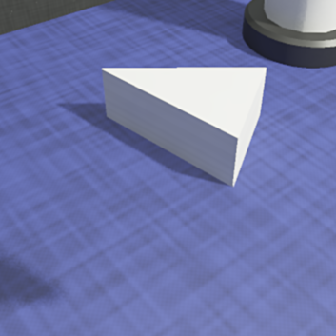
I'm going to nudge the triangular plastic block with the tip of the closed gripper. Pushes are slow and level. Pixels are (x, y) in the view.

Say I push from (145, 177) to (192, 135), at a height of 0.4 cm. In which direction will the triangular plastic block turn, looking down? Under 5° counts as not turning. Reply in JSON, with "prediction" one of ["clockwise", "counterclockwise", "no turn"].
{"prediction": "no turn"}
